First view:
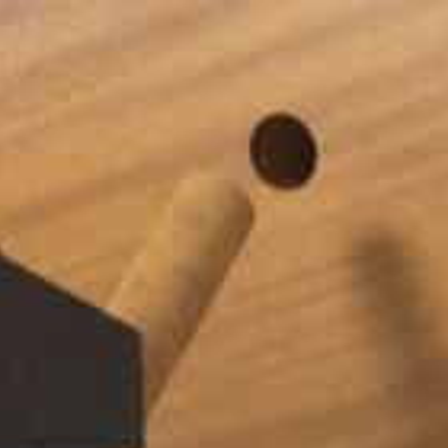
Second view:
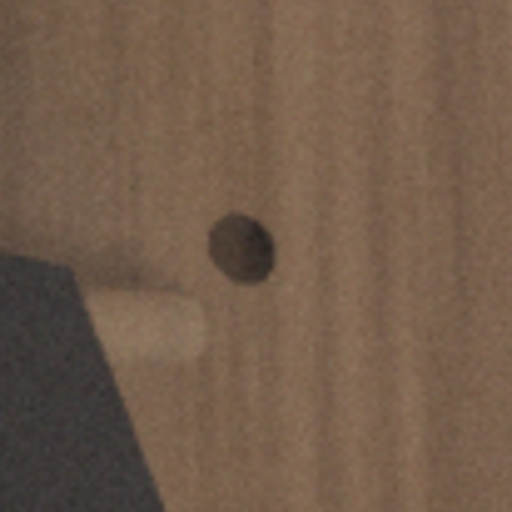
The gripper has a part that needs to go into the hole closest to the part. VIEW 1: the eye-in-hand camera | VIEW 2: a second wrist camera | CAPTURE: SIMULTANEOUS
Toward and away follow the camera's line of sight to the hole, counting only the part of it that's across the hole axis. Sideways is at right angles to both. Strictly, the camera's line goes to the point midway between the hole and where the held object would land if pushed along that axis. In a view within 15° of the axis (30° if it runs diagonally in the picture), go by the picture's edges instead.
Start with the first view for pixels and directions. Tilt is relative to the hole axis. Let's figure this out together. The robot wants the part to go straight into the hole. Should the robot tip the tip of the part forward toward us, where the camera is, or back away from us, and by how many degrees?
Back away from us, 7 degrees.

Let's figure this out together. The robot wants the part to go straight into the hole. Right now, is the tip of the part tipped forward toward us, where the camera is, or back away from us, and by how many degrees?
Forward toward us, 7 degrees.

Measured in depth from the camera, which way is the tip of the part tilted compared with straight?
Toward the camera

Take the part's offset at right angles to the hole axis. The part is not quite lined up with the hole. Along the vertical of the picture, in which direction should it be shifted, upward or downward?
Upward

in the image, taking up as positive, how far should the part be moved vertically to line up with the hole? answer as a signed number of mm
+2.4 mm

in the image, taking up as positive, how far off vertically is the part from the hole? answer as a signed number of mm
-2.4 mm

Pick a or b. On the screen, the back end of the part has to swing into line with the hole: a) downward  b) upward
b

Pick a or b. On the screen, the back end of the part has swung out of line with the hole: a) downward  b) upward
a

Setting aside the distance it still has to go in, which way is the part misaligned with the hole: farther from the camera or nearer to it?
Nearer
